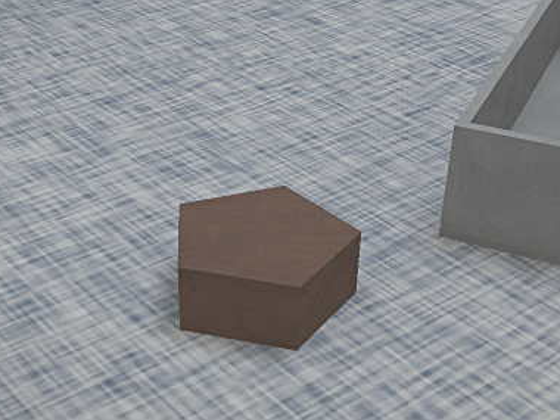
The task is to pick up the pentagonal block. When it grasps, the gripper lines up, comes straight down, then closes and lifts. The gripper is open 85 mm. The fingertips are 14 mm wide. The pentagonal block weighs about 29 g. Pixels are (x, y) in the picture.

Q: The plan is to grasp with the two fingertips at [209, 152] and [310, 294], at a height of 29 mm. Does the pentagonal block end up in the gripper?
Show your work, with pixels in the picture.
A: Way in: clear.
Between the pads: nothing. They close 6 mm short of it.
Answer: No
